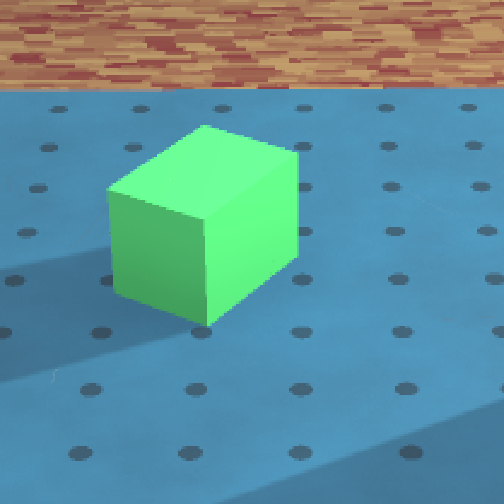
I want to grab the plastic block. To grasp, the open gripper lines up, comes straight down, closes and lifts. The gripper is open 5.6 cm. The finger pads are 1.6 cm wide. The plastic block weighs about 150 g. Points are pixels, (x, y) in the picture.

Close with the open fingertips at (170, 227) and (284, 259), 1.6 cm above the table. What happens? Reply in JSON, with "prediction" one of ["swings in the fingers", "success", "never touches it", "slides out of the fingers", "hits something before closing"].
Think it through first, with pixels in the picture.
Way in: a finger hits the plastic block at (153, 164).
Answer: {"prediction": "hits something before closing"}
